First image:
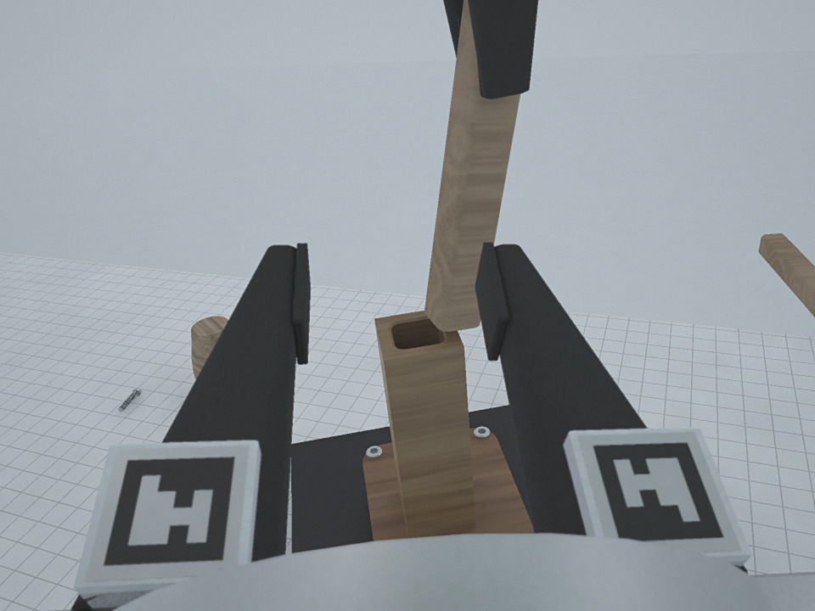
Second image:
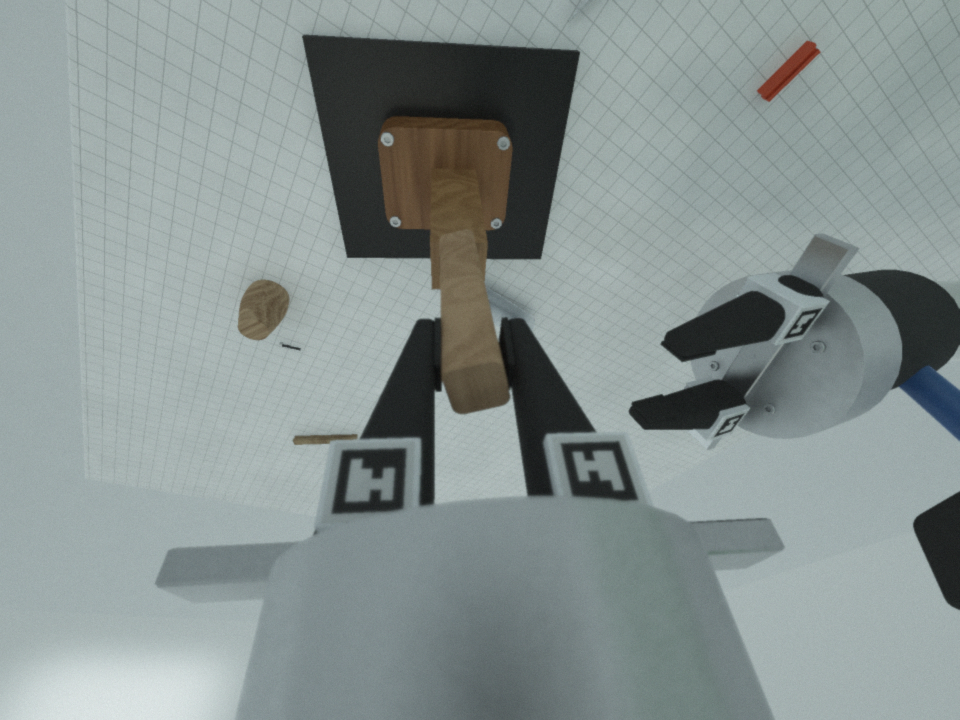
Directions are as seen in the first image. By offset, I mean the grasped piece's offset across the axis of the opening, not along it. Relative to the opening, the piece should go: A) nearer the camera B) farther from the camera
A
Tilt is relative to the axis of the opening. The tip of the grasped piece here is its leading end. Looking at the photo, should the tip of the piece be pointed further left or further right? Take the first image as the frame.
It should be pointed further right.
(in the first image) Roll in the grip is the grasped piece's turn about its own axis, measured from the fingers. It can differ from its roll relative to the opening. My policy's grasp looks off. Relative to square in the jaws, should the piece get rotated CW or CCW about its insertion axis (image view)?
CW
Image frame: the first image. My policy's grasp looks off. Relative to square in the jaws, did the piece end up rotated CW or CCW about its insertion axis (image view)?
CCW
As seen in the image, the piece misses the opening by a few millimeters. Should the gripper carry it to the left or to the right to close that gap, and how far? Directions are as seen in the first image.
To the left, 11.2 mm
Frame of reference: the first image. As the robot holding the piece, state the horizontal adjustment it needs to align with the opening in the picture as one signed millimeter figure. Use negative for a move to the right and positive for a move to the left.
+11.2 mm
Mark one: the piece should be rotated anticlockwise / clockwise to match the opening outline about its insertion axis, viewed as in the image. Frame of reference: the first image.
clockwise
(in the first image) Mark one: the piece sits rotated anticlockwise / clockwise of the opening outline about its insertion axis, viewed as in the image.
anticlockwise
